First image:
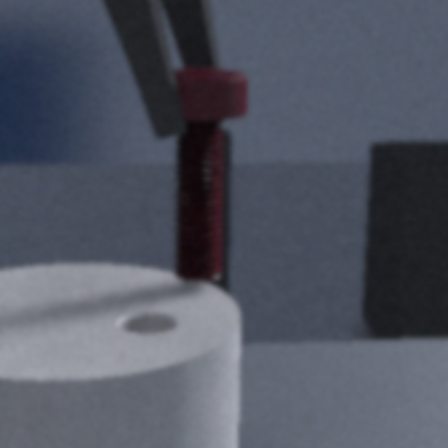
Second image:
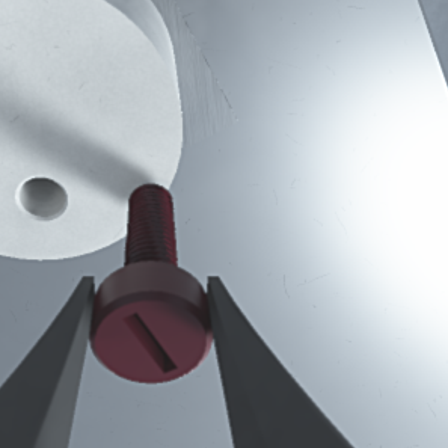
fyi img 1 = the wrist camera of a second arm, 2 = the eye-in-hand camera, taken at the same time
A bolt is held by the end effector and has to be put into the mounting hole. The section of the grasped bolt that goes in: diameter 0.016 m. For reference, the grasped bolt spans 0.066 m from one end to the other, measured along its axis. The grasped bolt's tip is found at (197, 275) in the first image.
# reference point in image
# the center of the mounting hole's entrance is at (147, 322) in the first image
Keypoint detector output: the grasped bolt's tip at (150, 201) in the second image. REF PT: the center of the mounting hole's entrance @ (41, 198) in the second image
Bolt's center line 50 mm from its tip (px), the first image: (198, 125)
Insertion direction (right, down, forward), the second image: [0.00, -0.46, 0.89]
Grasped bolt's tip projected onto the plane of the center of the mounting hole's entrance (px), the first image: (197, 286)
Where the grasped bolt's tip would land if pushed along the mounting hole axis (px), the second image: (150, 196)
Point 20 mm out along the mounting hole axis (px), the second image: (31, 230)
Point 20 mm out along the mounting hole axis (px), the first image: (146, 258)
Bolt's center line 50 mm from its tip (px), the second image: (150, 298)
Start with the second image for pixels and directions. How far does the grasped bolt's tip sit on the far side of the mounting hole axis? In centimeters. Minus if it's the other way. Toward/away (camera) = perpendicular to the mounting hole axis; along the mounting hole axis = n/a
-0.8
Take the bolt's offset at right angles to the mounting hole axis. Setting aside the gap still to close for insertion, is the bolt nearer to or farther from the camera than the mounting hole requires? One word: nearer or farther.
nearer
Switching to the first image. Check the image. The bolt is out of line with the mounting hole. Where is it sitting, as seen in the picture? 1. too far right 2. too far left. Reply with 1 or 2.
1
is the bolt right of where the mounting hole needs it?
yes
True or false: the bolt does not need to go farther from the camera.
True
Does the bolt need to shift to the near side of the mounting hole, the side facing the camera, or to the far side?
near
